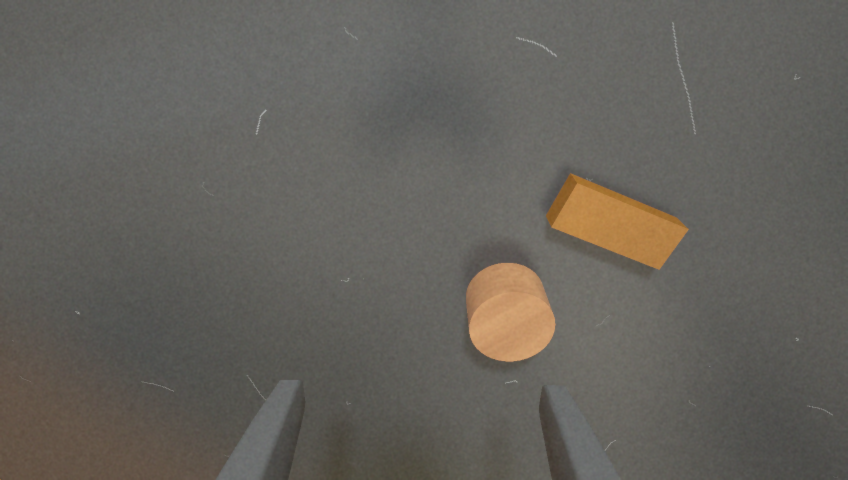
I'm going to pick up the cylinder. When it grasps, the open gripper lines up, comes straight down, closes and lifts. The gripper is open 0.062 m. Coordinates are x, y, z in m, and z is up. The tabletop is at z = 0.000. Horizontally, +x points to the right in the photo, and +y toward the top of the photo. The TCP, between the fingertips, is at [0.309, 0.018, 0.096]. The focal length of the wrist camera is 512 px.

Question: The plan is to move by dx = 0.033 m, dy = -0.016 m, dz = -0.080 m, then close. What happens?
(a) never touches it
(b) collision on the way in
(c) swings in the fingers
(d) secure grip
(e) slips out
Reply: e

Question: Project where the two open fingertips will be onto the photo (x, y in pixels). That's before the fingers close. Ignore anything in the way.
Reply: [428, 283] and [578, 286]

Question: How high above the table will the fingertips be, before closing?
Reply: 0.016 m

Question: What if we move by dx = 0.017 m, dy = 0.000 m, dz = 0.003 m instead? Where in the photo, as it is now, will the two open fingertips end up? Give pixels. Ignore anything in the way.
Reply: [367, 401] and [609, 406]

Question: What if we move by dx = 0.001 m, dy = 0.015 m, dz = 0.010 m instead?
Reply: [293, 374] and [560, 380]
